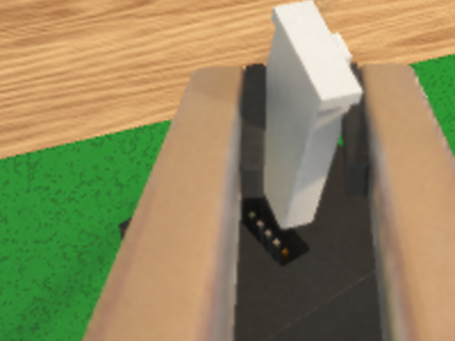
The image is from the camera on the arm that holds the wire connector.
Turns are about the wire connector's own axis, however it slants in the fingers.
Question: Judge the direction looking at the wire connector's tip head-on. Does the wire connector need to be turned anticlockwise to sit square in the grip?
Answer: Yes
